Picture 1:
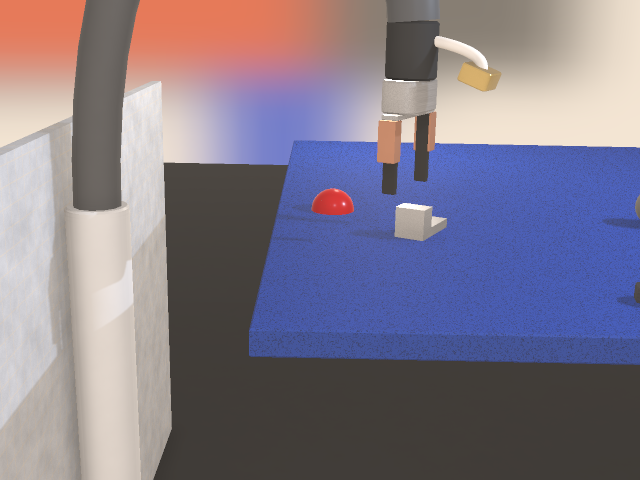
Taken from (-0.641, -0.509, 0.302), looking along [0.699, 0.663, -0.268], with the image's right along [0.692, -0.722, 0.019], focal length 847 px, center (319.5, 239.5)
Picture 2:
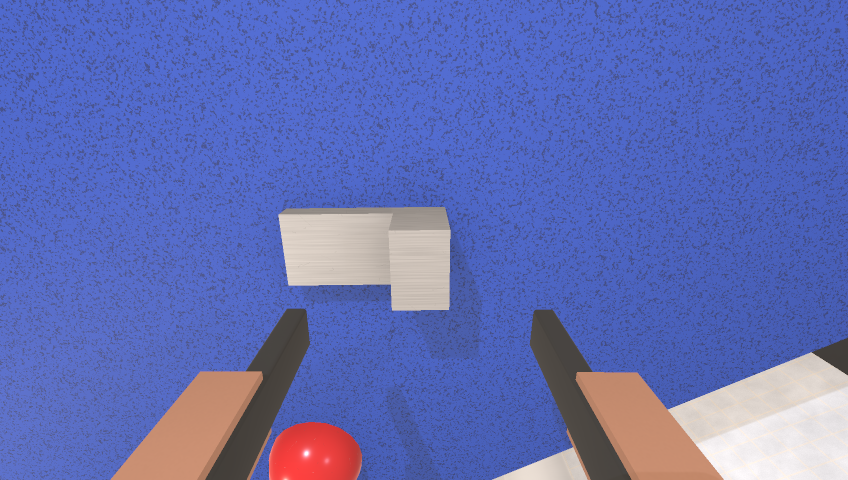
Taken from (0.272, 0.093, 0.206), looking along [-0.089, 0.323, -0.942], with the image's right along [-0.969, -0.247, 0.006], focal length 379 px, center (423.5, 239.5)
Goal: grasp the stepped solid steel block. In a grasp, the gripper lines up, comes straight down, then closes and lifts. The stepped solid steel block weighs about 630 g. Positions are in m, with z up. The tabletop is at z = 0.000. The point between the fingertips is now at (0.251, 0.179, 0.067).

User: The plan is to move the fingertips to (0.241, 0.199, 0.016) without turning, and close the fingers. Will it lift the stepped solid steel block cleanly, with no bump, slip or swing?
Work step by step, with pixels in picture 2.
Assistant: Open fingertips: (346, 310) and (511, 311)
Their height above the table: 0.016 m
Way in: clear.
Between the pads: nothing. They close 0.006 m to the side of it.
Answer: No.
